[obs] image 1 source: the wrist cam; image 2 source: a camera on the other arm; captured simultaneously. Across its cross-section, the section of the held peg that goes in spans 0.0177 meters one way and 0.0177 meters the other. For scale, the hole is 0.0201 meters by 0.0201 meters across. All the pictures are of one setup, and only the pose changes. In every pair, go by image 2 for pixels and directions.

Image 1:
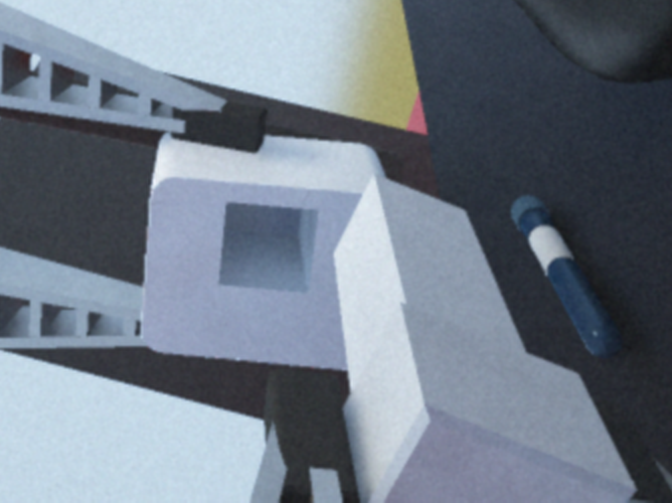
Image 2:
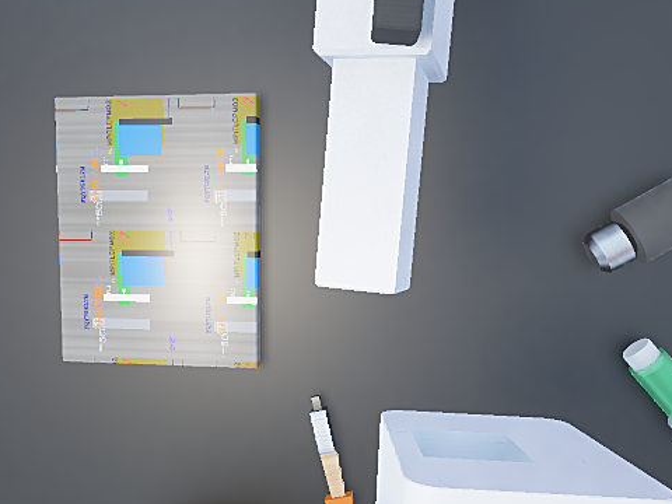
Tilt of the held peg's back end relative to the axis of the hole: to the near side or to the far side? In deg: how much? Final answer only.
Near side, 3 degrees

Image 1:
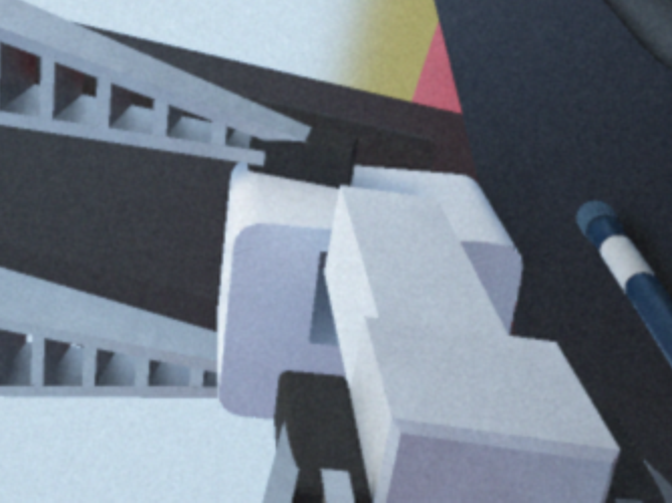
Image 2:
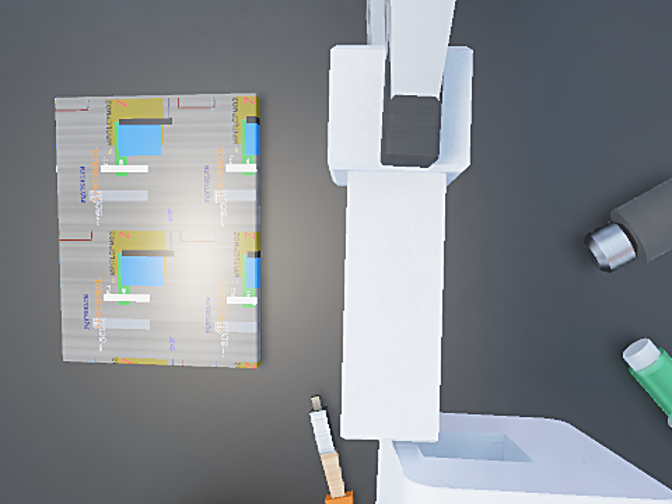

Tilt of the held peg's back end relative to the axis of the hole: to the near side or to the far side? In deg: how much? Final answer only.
0 degrees
